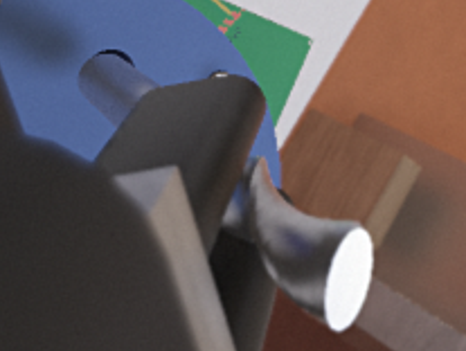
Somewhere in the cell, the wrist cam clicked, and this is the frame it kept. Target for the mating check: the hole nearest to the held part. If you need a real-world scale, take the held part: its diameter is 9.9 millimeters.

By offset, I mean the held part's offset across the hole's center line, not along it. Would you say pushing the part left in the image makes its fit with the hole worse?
Yes

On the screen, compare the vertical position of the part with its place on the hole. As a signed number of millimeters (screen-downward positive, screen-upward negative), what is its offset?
-1.6 mm

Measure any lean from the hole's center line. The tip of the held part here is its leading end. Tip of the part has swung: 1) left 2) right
1

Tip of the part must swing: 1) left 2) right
2

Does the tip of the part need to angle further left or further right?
Further right
